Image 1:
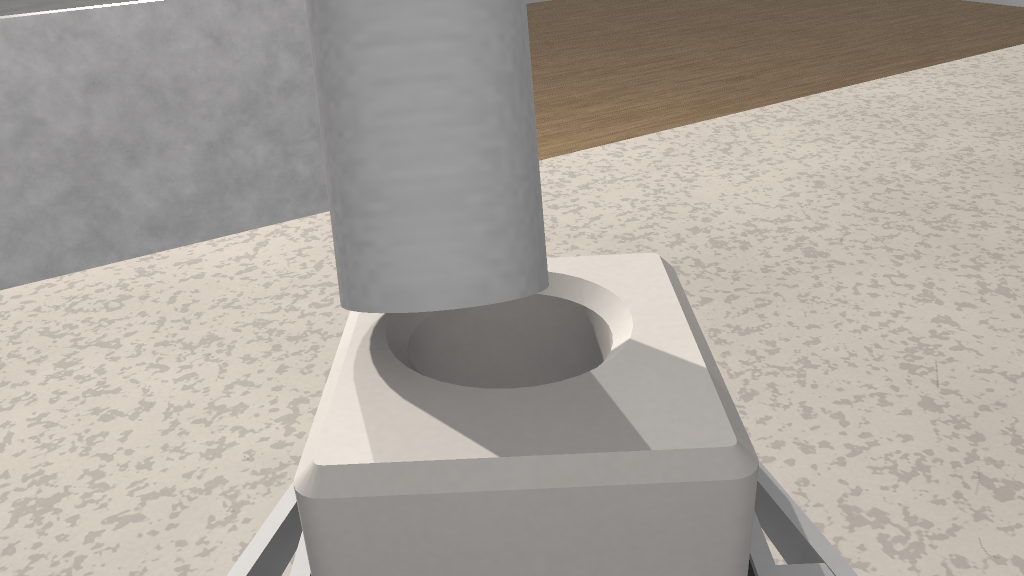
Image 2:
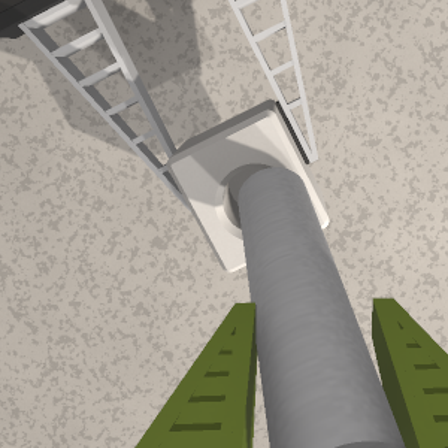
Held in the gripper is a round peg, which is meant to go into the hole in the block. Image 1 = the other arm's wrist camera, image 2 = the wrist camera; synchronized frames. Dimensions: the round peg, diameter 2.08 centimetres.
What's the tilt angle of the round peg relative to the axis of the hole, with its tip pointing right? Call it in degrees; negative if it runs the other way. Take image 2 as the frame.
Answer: -12
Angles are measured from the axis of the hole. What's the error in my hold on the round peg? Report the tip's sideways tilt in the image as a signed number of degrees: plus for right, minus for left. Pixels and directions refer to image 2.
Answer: -12°
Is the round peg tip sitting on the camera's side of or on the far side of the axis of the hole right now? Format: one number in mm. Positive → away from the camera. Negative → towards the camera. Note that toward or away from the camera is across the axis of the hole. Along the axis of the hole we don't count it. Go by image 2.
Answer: -3.9
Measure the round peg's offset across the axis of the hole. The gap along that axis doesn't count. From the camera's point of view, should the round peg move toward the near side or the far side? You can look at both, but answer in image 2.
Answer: Toward the far side.
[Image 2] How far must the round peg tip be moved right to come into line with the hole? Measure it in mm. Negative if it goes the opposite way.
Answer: -4.8
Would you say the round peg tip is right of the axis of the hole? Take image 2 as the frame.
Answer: Yes
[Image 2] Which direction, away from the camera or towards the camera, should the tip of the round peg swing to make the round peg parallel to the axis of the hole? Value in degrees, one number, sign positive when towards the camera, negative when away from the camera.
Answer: -14
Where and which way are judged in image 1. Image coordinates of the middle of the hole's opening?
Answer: x=509, y=321
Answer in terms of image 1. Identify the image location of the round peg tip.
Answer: x=445, y=293
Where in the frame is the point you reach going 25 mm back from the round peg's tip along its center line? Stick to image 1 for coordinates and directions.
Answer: x=420, y=37
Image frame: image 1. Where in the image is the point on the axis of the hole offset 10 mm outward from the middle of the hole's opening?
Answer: x=504, y=231
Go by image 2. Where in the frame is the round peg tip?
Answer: x=272, y=197
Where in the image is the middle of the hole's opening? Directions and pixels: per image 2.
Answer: x=256, y=203
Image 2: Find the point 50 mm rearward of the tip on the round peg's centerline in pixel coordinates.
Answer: x=311, y=349
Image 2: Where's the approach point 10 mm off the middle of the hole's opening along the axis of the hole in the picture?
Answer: x=253, y=216
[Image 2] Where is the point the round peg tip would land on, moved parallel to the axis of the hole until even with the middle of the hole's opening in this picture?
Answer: x=273, y=192
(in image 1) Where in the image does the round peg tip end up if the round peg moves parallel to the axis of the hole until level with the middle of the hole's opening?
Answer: x=448, y=327
